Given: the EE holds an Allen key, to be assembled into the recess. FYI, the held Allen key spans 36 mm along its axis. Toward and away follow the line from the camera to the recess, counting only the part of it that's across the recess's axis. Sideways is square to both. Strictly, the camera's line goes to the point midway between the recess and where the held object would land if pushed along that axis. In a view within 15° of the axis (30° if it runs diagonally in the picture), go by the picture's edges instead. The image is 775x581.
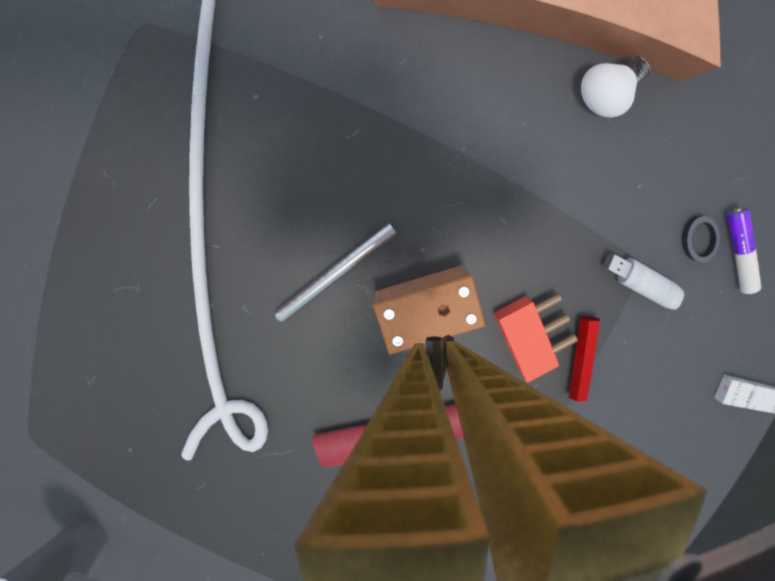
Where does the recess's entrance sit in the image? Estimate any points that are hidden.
(443, 310)
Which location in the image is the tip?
(448, 340)
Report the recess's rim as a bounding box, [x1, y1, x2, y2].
[438, 304, 449, 316]
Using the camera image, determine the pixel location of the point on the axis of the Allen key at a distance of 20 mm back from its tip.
(441, 361)
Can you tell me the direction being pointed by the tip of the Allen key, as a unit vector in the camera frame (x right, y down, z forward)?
[0.24, -0.21, 0.95]
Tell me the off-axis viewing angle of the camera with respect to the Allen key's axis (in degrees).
19.5
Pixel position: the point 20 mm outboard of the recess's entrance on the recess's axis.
(450, 323)
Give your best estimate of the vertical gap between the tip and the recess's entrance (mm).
37.8
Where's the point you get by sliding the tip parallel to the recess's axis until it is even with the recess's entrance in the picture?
(436, 312)
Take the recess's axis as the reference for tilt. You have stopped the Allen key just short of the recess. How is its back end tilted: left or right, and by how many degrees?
Left, 12.4°
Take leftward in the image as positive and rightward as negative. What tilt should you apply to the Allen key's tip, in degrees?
12.4°
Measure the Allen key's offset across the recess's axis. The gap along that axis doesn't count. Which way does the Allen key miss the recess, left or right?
left
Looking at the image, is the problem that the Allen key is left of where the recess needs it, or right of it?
It's left of it.
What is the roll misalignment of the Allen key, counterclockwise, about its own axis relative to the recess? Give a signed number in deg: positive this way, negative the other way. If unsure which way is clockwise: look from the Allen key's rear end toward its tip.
-13.9
